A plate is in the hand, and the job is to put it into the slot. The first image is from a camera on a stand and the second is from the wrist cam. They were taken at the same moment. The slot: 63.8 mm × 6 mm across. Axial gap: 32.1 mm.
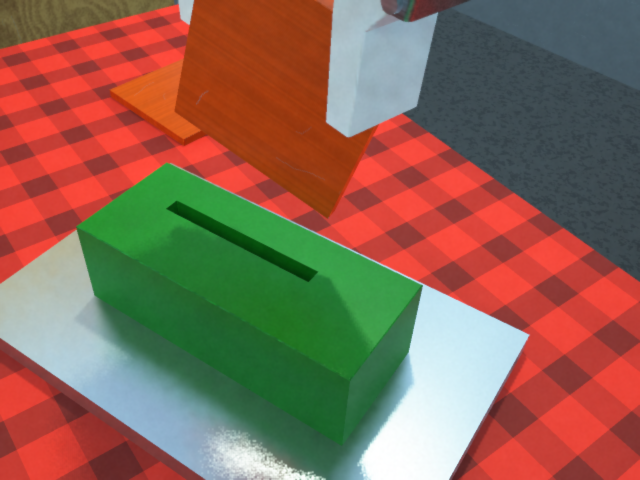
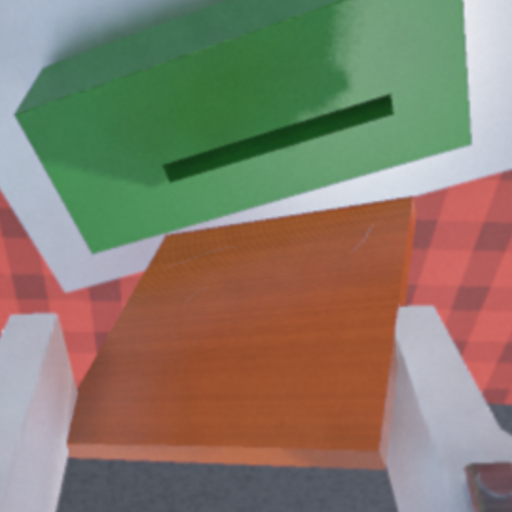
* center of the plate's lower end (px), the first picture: [253, 161]
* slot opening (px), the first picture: [238, 239]
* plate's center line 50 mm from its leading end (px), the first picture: [293, 41]
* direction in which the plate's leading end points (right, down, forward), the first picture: [-0.29, 0.56, 0.77]
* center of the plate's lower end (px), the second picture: [280, 224]
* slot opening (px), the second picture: [274, 140]
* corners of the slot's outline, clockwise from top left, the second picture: [161, 164], [391, 93], [394, 114], [169, 183]
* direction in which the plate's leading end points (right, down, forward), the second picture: [0.29, -0.69, 0.67]
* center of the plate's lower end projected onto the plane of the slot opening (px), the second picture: [270, 162]
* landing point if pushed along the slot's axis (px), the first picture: [255, 232]
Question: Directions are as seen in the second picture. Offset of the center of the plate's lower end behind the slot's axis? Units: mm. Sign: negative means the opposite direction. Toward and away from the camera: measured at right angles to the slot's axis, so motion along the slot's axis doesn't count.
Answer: 6.3
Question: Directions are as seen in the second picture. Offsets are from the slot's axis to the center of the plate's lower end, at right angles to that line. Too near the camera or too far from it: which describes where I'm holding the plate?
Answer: Too far from it.
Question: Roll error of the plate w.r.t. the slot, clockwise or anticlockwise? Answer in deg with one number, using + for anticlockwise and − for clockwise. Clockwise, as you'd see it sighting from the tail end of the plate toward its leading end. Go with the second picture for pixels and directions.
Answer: 3
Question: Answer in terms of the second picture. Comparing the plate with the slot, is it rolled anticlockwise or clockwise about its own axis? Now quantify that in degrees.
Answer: anticlockwise, 3°
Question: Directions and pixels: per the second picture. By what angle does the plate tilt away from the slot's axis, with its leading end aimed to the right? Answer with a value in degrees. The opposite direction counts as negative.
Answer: 18
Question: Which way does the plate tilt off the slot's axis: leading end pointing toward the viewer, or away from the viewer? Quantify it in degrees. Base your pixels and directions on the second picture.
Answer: toward, 1°
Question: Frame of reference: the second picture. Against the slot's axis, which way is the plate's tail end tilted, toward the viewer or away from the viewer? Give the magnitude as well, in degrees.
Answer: away, 1°
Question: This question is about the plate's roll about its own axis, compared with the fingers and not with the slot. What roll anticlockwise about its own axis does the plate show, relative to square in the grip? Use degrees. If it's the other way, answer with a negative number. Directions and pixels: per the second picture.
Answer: 21
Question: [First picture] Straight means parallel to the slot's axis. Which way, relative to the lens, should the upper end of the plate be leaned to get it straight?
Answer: Away from the lens
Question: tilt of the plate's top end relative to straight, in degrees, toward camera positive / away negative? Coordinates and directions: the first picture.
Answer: +12°
